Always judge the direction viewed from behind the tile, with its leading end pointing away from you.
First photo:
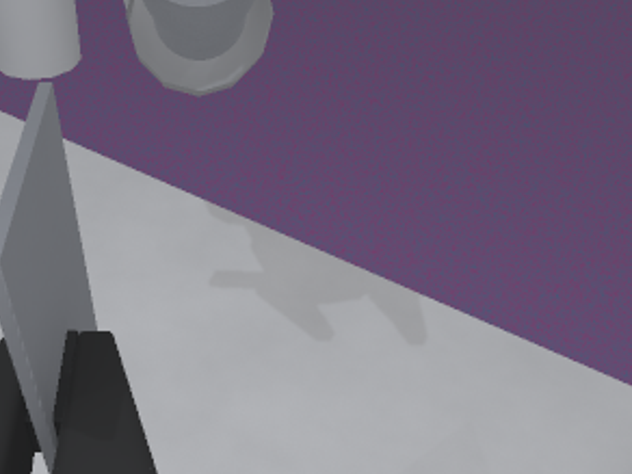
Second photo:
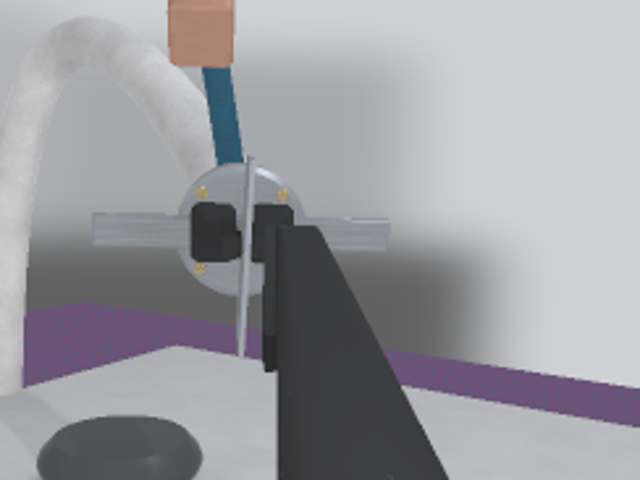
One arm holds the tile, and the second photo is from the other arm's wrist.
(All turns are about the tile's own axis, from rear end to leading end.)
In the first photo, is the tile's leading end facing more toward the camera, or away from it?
Away
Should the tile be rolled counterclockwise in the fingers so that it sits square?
No
